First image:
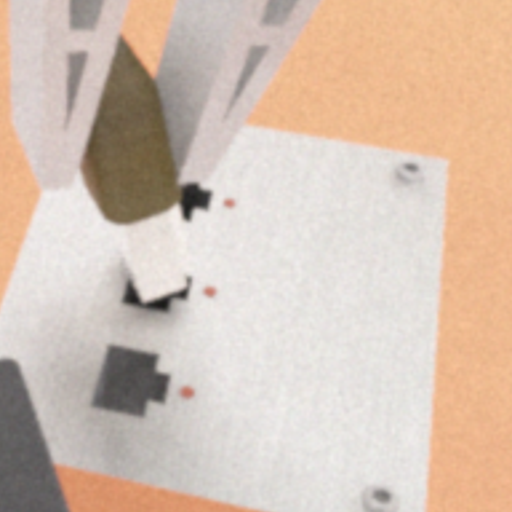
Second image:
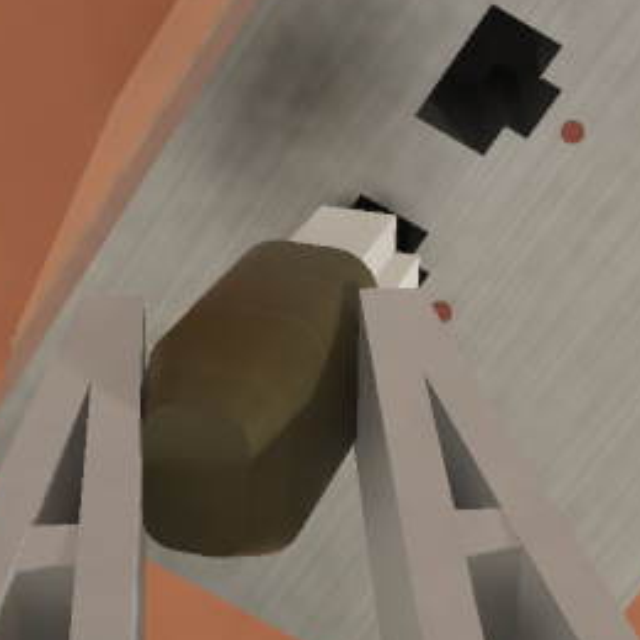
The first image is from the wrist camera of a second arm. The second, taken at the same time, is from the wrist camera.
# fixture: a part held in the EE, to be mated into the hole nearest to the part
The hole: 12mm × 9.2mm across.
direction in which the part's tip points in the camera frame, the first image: [0.27, 0.83, 0.49]
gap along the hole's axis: 1.6 mm
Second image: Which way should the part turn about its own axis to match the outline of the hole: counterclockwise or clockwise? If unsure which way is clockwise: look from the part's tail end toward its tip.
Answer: clockwise
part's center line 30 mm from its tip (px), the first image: [111, 103]
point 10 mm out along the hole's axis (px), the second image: [354, 323]
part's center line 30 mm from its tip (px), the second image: [244, 417]
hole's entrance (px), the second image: [358, 264]
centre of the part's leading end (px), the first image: [151, 272]
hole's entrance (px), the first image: [151, 281]
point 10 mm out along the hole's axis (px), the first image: [157, 229]
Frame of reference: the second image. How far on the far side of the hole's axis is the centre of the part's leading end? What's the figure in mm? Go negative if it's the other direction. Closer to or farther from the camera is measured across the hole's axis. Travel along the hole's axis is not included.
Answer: 0.0
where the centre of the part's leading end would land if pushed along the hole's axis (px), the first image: [150, 280]
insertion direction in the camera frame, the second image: [0.06, -0.35, 0.94]
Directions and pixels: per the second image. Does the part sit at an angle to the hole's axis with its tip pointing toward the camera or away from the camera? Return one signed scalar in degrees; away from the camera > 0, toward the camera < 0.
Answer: 8
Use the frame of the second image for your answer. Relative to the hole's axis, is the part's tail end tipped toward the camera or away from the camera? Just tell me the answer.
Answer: toward
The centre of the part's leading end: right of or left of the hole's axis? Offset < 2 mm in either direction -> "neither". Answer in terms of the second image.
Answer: neither
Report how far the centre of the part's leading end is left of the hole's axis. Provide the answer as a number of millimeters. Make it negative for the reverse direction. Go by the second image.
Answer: 0.1
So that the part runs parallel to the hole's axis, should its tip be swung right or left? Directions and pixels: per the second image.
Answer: left
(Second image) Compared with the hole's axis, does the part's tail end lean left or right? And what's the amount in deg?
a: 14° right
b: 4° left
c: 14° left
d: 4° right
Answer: c
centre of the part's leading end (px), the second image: [356, 273]
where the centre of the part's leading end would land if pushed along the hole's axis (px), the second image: [357, 264]
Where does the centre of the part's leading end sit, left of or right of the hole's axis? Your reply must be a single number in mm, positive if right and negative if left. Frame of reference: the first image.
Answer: -0.1
